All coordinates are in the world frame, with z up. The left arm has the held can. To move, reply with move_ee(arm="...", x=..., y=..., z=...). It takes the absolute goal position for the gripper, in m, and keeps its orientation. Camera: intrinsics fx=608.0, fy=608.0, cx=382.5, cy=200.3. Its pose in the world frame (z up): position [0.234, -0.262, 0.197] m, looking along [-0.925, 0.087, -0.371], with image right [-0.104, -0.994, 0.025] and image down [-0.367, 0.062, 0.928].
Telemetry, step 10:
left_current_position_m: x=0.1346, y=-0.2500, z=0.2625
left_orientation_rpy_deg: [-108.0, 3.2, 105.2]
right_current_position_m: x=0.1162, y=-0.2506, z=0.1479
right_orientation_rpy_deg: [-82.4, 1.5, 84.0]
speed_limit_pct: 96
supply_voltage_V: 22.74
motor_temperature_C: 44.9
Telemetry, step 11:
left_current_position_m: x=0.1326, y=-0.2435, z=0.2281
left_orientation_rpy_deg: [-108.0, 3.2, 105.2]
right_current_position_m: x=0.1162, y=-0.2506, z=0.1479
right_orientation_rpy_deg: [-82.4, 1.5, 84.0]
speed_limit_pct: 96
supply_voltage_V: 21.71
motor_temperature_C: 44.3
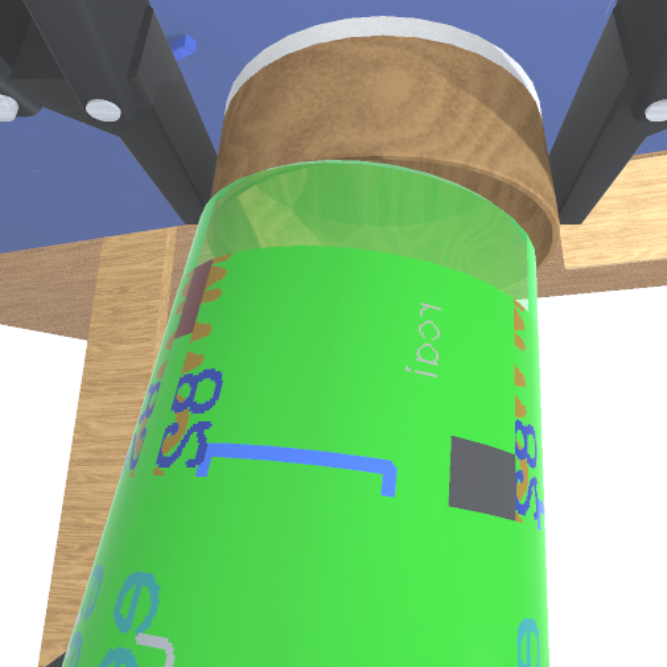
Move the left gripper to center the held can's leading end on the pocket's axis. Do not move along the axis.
move_ee(arm="left", x=0.1213, y=-0.2451, z=0.2299)
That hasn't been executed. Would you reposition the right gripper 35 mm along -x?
move_ee(arm="right", x=0.0812, y=-0.2506, z=0.1479)
